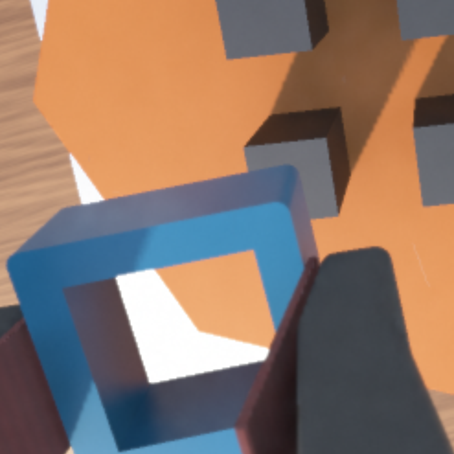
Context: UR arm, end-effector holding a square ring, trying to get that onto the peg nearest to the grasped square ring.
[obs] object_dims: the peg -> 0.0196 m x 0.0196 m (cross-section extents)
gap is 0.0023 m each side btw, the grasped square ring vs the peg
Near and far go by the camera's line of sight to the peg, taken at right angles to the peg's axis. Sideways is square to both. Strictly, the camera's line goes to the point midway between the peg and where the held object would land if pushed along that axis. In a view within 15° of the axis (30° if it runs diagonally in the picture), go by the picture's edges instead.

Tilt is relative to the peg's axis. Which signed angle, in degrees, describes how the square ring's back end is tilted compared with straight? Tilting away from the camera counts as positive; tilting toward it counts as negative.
-2.8°
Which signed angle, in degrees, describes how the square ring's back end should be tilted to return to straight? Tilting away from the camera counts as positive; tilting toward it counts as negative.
+2.8°
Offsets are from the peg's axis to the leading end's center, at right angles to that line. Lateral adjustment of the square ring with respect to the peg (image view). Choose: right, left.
Right
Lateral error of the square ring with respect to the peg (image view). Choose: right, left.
Left
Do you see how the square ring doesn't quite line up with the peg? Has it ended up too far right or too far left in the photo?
It's ended up too far left.
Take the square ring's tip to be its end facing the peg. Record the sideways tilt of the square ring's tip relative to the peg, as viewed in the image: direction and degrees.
Left, 3.4°
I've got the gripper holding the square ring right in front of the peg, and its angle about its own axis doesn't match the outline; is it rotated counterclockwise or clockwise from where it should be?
It's rotated 3.8° counterclockwise from where it should be.
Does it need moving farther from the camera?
Yes.
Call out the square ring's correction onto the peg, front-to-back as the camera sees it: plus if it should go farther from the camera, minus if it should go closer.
+4 mm
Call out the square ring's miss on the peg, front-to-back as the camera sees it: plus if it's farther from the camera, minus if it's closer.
-4 mm
